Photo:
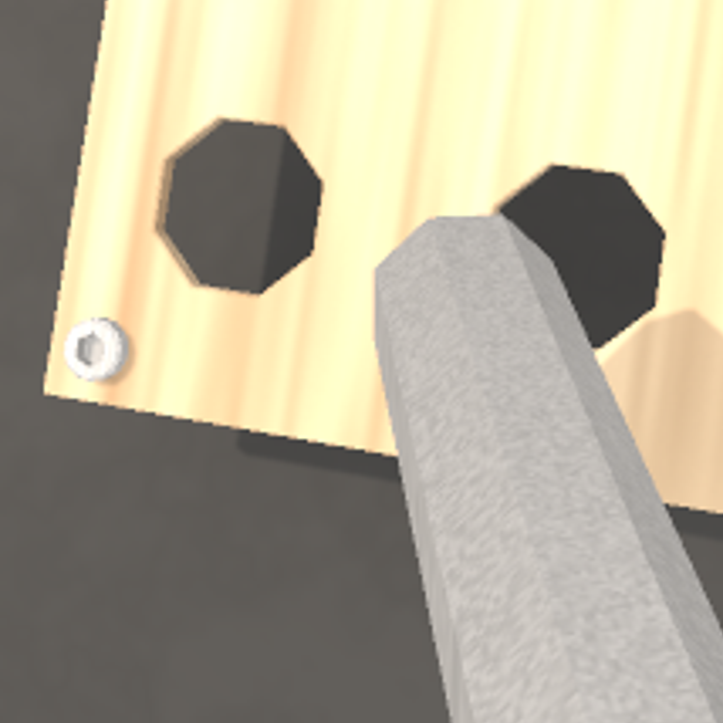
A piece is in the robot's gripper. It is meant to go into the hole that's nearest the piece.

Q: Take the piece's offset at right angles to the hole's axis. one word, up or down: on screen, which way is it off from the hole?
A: down
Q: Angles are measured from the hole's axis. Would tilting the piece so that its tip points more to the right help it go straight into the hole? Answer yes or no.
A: yes
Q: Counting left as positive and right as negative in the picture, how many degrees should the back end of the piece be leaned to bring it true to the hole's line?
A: 24°
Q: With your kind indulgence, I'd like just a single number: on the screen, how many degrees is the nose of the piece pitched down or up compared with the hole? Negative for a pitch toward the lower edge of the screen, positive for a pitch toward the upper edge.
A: +24°
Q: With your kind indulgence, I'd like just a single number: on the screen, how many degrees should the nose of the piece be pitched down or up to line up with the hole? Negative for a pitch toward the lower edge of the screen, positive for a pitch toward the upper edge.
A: -24°
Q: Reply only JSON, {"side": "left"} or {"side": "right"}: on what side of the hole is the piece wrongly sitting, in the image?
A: {"side": "left"}
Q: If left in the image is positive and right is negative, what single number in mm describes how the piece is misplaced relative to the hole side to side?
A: +5 mm
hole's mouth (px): (573, 256)
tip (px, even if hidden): (461, 293)
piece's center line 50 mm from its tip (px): (589, 686)
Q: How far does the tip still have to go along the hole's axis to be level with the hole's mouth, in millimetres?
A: Can't tell exactly from nearly end-on: about 13 to 30 mm. A side view would settle it.
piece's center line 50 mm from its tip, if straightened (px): (204, 344)
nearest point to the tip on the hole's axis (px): (520, 265)
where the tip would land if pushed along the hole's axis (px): (521, 281)
